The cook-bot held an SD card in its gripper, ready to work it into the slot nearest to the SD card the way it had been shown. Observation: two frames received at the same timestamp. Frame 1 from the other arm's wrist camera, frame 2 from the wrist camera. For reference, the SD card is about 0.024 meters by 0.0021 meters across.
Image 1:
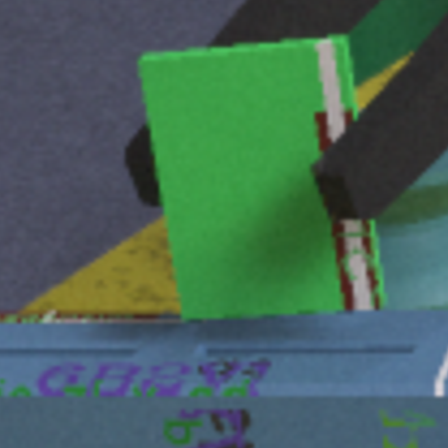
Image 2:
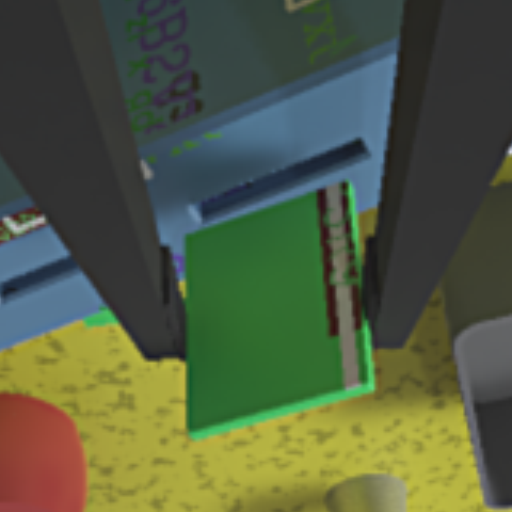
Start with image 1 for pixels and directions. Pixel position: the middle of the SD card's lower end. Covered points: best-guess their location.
(283, 312)

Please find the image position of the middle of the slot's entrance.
(304, 347)

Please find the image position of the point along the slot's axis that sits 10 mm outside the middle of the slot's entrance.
(296, 266)

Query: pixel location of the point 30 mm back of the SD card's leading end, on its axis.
(243, 64)

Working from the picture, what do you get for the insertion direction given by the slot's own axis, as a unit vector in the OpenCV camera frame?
[0.11, 0.95, 0.29]

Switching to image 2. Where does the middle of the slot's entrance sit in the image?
(278, 182)

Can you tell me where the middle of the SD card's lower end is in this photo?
(266, 211)

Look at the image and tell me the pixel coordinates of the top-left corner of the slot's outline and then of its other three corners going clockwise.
(191, 208), (358, 141), (366, 155), (201, 221)

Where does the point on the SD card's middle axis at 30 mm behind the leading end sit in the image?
(278, 399)

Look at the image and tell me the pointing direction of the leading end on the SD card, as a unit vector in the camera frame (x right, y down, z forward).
[-0.08, -0.88, 0.46]

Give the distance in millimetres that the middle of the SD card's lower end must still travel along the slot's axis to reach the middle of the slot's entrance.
4.3 mm

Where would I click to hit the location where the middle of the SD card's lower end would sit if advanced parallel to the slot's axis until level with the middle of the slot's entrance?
(263, 187)

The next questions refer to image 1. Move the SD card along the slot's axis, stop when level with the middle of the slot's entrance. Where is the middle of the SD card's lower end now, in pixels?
(286, 347)

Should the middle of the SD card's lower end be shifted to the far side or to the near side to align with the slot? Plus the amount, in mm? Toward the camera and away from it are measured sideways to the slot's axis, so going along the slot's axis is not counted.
Near side, 0.6 mm

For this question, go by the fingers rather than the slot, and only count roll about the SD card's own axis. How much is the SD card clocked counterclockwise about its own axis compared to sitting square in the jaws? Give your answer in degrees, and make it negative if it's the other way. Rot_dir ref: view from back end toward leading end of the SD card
22

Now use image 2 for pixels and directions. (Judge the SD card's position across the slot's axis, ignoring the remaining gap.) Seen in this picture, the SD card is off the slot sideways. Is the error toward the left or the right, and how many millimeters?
Toward the left, 2.0 mm

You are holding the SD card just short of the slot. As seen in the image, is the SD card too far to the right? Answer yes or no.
No
